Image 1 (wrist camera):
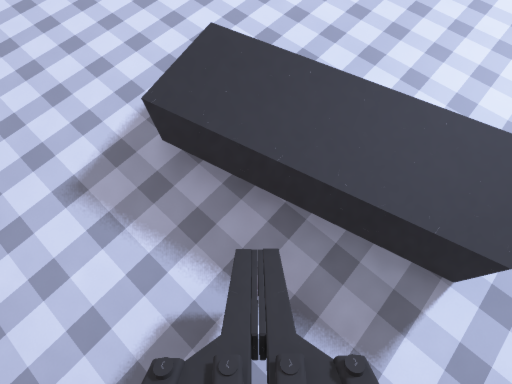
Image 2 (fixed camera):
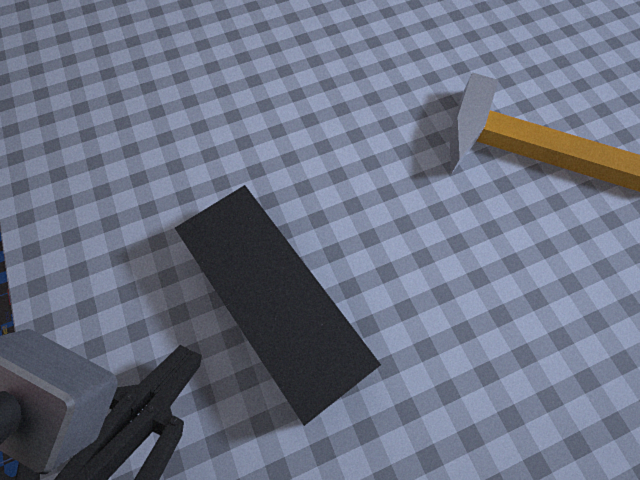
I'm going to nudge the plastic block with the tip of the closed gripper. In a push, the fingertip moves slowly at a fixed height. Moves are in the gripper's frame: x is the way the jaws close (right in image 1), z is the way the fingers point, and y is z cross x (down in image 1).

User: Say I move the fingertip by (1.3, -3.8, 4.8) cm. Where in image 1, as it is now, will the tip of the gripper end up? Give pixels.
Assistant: (282, 131)

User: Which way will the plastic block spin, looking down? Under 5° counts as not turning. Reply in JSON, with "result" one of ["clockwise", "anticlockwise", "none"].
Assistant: {"result": "clockwise"}
